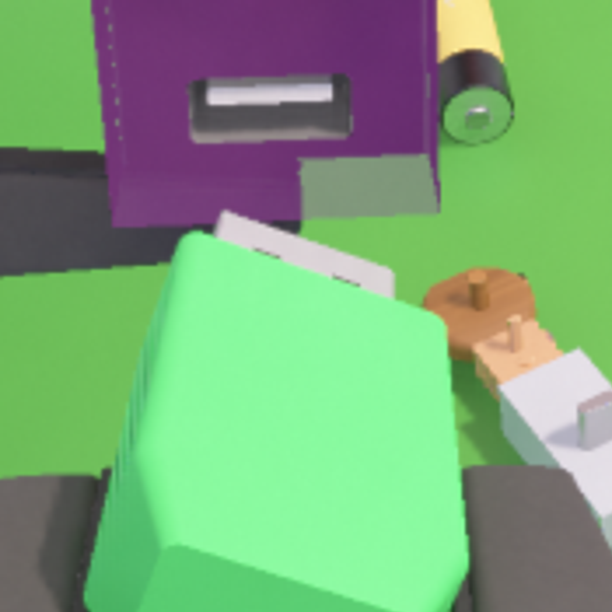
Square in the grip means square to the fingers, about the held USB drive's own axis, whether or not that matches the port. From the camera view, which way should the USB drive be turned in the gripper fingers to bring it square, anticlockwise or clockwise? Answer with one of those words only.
anticlockwise
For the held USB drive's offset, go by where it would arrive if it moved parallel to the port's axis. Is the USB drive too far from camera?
Yes
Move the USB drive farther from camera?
No
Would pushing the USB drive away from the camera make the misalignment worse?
Yes
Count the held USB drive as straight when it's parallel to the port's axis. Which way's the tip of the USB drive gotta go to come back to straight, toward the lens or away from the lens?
Toward
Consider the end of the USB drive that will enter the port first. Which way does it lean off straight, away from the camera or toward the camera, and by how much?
Away from the camera, 2°
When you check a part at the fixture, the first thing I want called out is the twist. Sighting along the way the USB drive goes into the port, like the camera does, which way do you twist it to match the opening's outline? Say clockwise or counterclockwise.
counterclockwise
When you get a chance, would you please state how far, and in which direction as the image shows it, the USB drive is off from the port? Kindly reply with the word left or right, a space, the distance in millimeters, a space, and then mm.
right 1.6 mm
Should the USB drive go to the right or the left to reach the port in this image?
The left
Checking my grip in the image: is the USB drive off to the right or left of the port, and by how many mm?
Right, 1.6 mm
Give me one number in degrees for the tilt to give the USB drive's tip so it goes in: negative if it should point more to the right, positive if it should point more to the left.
+2°
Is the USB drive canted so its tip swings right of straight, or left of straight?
Right
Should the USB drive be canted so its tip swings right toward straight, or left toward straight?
Left
